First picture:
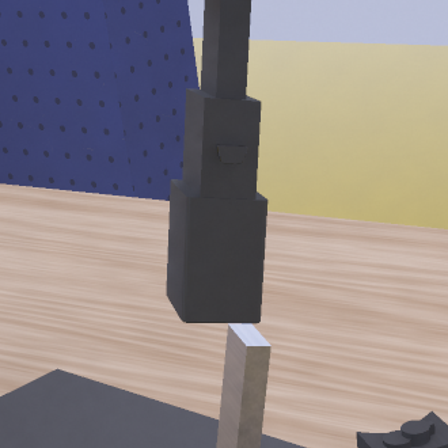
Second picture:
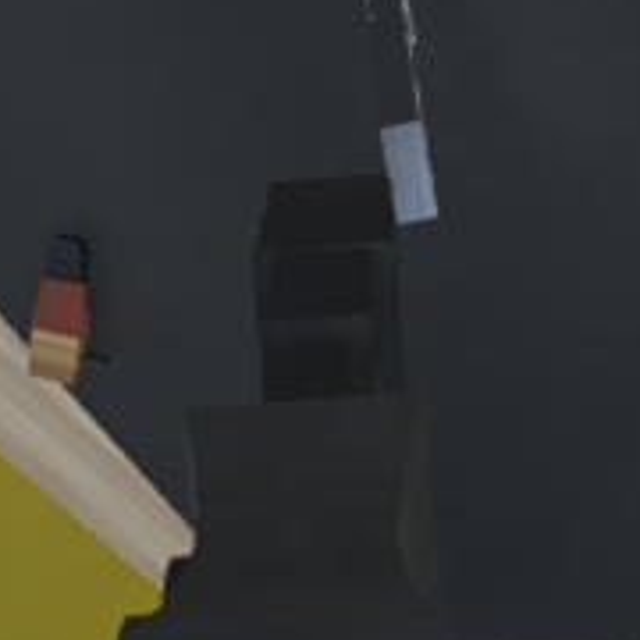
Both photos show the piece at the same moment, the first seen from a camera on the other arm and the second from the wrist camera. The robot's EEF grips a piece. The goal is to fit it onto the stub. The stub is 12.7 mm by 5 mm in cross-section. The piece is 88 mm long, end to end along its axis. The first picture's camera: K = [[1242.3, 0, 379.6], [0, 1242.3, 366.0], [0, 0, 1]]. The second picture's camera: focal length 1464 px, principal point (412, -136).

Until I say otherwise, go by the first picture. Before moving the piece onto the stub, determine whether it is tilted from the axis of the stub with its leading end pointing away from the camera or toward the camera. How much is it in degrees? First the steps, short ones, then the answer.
Leading end at (211, 309)
50 mm back along its center line: (225, 38)
If it were straight, that would be at (236, 41)
The difference has a component of 3.0 px away from the camera
At about 0.67 px/mm, that's 3.0 / 0.67 = 4.5 mm
Its rear end leans asin(4.5 / 50) = 5° that way, so its leading end points toward the camera
So: 5 degrees toward
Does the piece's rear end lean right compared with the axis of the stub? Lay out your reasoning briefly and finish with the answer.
Leading end at (211, 309)
50 mm back along its center line: (225, 38)
If it were straight, that would be at (236, 41)
The difference has a component of 11.5 px left
At about 5.68 px/mm, that's 11.5 / 5.68 = 2.0 mm
Its rear end leans asin(2.0 / 50) = 2° that way, so its leading end points right
So: No
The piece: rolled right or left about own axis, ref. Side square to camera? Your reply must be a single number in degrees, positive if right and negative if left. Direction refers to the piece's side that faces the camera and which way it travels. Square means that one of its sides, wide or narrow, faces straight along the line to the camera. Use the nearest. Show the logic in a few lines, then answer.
Across its leading end, its midline runs from (173, 308) to (249, 309)
Square to the camera, that would run from (172, 306) to (250, 311)
So it's rolled about 10° right
So: 10
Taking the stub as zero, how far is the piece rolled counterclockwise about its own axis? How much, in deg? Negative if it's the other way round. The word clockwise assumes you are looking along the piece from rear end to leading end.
-7
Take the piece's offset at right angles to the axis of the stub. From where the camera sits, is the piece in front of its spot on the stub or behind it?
in front
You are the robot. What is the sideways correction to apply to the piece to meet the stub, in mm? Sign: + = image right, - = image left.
+7.7 mm
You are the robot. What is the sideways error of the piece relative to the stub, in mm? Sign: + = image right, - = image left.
-7.7 mm
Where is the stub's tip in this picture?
(249, 334)
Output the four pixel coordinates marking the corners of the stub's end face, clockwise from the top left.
(228, 324), (251, 323), (271, 345), (247, 346)
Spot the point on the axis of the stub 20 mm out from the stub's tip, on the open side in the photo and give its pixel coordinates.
(259, 238)
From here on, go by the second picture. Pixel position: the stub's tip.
(408, 172)
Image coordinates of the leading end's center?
(336, 268)
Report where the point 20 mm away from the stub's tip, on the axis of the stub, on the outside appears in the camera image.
(417, 245)
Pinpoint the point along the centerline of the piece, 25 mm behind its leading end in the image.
(329, 358)
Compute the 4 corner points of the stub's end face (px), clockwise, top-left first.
(379, 128), (419, 121), (437, 216), (398, 223)
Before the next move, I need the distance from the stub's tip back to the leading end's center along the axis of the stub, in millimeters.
7.9
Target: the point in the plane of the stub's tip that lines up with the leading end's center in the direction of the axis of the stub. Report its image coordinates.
(336, 238)
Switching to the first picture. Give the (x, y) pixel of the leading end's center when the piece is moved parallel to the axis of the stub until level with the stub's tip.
(208, 347)
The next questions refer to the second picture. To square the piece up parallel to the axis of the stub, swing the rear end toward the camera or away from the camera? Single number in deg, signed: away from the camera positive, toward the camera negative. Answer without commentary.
6
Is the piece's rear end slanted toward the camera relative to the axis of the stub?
Yes
